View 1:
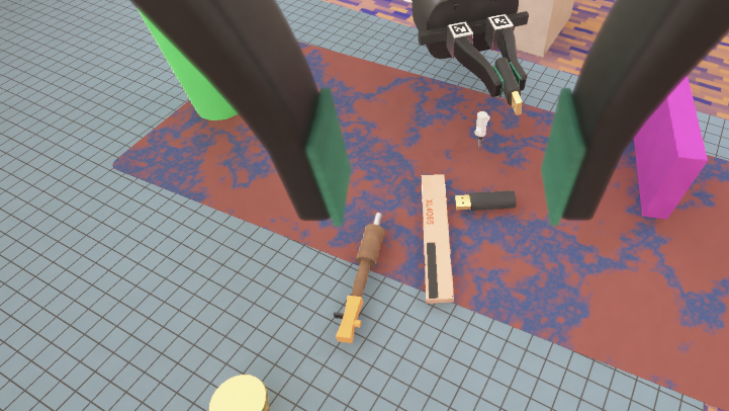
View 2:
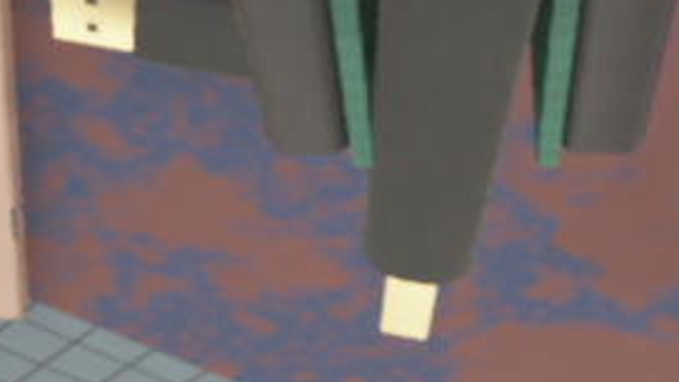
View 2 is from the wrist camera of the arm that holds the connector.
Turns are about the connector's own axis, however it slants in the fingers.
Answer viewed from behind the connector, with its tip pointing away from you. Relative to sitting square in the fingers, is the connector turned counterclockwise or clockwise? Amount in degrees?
9 deg clockwise
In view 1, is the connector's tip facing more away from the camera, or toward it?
toward
